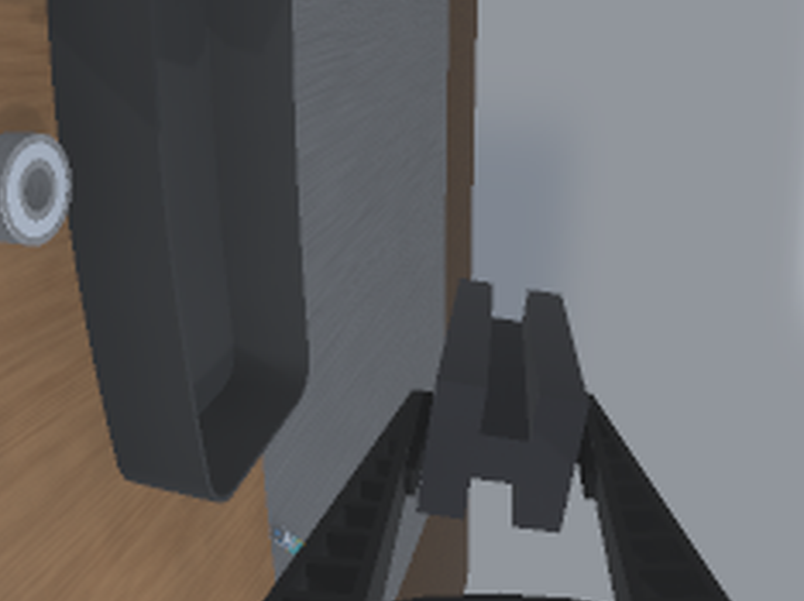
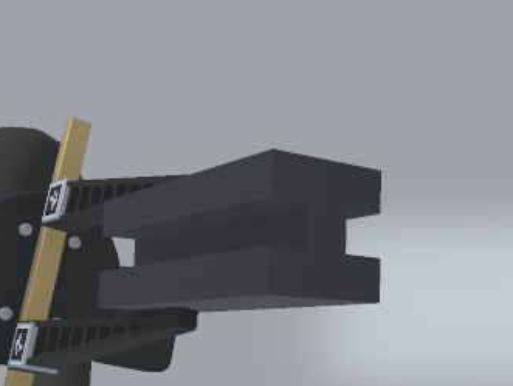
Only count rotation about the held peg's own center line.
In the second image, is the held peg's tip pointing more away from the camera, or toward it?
toward

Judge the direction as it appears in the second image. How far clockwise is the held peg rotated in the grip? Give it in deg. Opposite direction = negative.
-9

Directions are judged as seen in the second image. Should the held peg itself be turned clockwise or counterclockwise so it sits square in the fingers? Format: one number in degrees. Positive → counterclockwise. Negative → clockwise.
-9

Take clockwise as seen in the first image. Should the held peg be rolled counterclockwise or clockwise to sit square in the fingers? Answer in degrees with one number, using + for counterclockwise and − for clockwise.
9

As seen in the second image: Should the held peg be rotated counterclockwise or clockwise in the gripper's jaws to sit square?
clockwise
